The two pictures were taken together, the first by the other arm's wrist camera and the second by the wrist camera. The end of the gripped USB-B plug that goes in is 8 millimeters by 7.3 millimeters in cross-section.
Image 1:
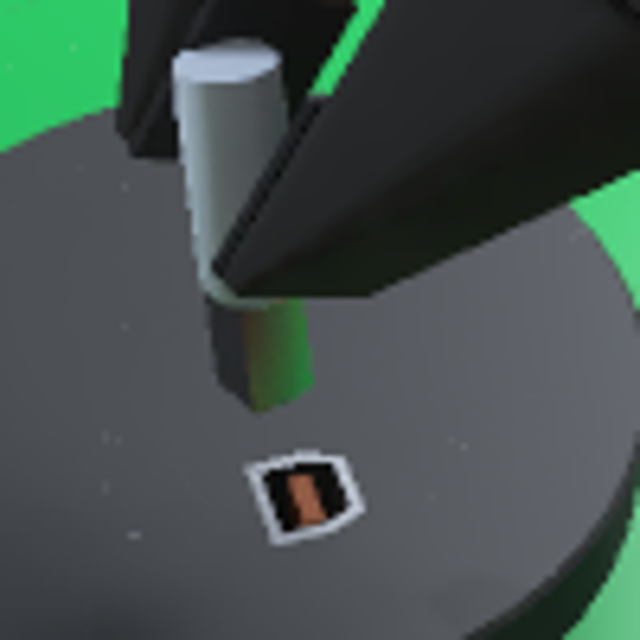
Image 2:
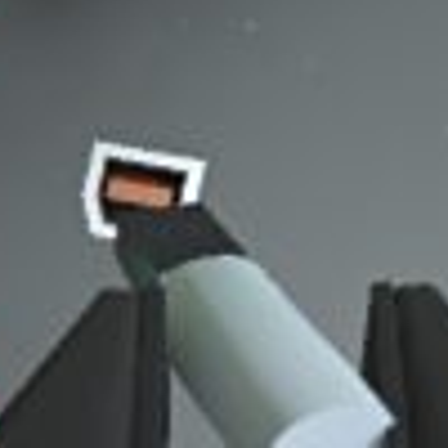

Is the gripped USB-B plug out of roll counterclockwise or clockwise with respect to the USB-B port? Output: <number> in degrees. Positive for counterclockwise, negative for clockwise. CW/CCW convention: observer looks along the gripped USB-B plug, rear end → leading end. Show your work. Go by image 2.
Across its leading end, its midline runs from (112, 246) to (198, 233)
Matched to the USB-B port, that would run from (113, 237) to (197, 241)
So it's rolled about 13° counterclockwise
Answer: +13
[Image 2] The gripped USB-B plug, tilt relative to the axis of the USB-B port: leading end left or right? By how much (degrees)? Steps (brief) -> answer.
Leading end at (155, 240)
30 mm back along its center line: (297, 417)
If it were straight, that would be at (170, 409)
The difference has a component of 127.7 px right
At about 14.28 px/mm, that's 127.7 / 14.28 = 8.9 mm
Its rear end leans asin(8.9 / 30) = 17° that way, so its leading end points left
Answer: 17° left
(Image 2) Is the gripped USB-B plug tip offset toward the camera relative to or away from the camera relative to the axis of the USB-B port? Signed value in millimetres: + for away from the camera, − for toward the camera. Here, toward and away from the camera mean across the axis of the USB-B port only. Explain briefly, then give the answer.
Image 2: leading end at (155, 240), USB-B port at (139, 196)
Image 1: leading end at (268, 387), USB-B port at (306, 494)
Let g be the gap along the axis, d the offset away from image 2's camera, and s the offset to the right in image 2
s ≈ 1.2 mm
In image 2 it looks 4.1 mm out along the axis: 0.4 g + 0.92 d - 0.01 s = 4.1
In image 1 it looks 10.7 mm out along the axis: 0.62 g + 0.4 d + 0.67 s = 10.7
Solving: g = 18.2 mm, d = -3.4 mm
Answer: -3.4
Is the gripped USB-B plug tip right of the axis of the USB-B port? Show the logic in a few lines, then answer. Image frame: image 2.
Leading end at (155, 240), USB-B port at (139, 196)
Gap along the axis ≈ 18.2 mm
Pushed straight in, it lands at (149, 165)
Its miss has a component of 12.4 px right
Scale that way ≈ 10.02 px/mm
Offset = 12.4 / 10.02 = 1.2 mm
Answer: yes
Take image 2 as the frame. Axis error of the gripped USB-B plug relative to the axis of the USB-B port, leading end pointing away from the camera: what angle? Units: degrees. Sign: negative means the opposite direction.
-5
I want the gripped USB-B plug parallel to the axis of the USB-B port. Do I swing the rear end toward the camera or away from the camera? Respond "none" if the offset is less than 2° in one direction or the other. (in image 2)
toward
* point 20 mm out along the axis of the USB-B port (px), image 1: (303, 369)
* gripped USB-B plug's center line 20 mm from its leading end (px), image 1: (245, 210)
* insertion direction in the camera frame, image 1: [0.03, 0.70, 0.72]
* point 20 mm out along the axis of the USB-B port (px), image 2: (144, 282)
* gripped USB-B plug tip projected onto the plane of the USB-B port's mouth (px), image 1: (272, 500)
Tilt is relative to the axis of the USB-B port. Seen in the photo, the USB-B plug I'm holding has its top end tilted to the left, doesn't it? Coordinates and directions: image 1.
Yes
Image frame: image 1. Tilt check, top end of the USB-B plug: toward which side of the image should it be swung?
Right
